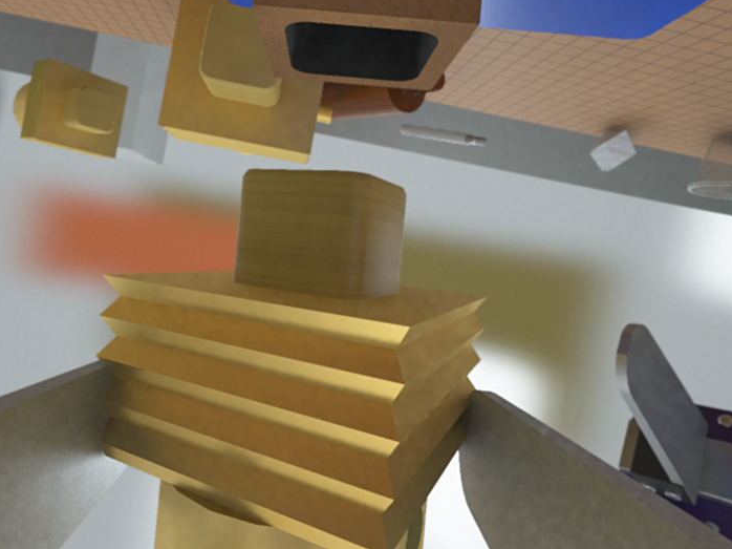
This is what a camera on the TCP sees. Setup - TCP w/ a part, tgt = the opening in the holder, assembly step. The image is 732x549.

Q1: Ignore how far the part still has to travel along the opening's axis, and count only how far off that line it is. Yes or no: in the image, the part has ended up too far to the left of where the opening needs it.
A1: Yes

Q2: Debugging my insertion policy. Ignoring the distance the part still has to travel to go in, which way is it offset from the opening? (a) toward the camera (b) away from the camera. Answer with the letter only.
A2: b

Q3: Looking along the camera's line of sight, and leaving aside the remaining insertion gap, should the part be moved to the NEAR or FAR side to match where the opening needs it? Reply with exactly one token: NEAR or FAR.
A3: NEAR

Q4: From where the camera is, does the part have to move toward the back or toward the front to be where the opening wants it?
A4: front
